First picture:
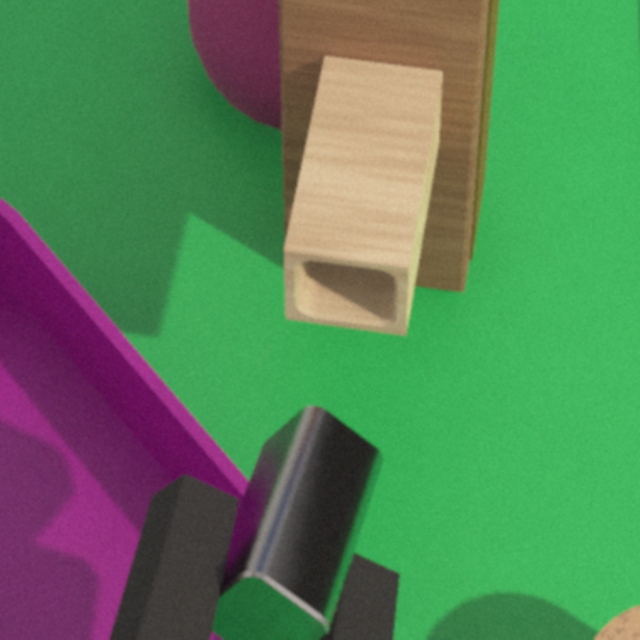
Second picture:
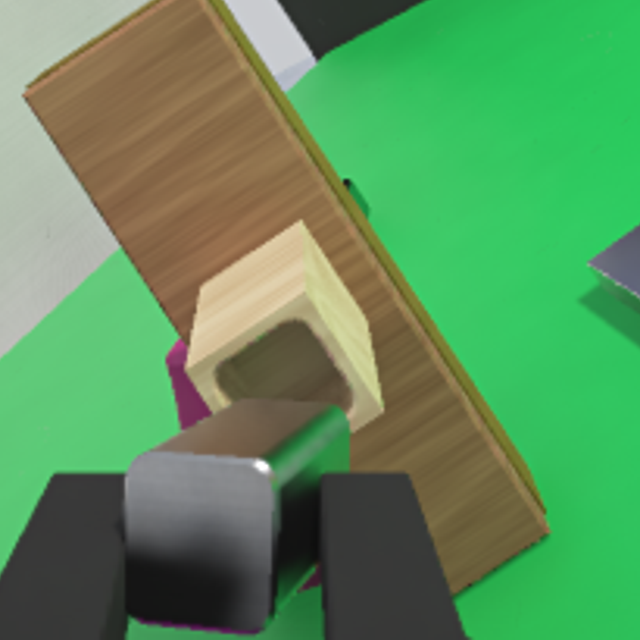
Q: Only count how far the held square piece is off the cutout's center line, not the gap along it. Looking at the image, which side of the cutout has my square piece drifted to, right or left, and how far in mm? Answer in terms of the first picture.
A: Right, 1.1 mm

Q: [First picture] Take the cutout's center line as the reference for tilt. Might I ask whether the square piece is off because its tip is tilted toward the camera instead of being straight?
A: No

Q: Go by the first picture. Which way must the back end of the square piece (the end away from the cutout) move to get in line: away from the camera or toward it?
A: Away from the camera

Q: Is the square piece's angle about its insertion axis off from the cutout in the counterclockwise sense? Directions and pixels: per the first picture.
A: No.

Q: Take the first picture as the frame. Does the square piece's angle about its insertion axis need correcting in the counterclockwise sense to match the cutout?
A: Yes.

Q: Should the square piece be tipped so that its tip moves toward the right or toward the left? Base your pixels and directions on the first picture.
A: Its tip should move toward the left.

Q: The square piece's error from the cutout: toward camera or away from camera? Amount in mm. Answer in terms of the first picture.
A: Toward camera, 1.6 mm.

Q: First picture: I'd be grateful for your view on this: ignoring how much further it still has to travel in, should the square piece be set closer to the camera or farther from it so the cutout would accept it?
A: farther

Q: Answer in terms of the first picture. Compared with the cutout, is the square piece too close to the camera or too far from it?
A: Too close
